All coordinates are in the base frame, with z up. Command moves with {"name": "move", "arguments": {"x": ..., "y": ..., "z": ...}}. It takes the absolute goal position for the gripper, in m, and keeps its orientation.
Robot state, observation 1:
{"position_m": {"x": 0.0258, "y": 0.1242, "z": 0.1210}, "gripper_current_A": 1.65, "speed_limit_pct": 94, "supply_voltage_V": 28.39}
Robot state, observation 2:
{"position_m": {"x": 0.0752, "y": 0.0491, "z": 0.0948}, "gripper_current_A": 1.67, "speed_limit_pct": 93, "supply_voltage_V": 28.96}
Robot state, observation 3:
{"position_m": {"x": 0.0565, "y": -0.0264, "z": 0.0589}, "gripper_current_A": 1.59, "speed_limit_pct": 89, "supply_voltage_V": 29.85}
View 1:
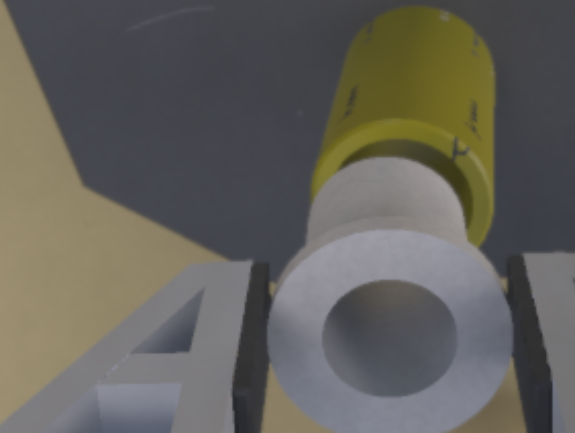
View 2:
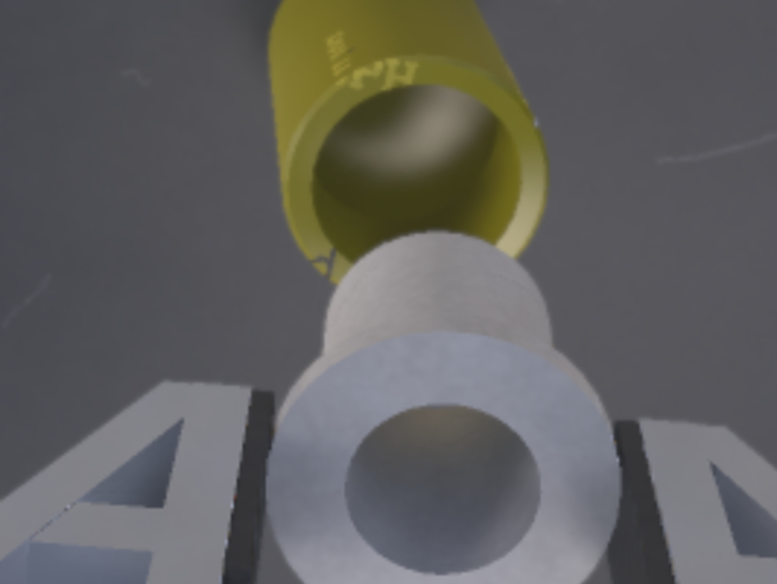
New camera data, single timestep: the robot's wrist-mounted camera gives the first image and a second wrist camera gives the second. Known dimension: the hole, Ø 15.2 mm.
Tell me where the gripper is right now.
{"x": 0.0565, "y": -0.0264, "z": 0.0589}

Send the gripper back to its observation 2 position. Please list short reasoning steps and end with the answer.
Now at {"x": 0.0565, "y": -0.0264, "z": 0.0589}
Move by {"x": 0.0187, "y": 0.0755, "z": 0.0359}
x: 0.0565 + 0.0187 = 0.0752
y: -0.0264 + 0.0755 = 0.0491
z: 0.0589 + 0.0359 = 0.0948
=> {"name": "move", "arguments": {"x": 0.0752, "y": 0.0491, "z": 0.0948}}

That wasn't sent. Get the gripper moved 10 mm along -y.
{"name": "move", "arguments": {"x": 0.0565, "y": -0.0364, "z": 0.0589}}
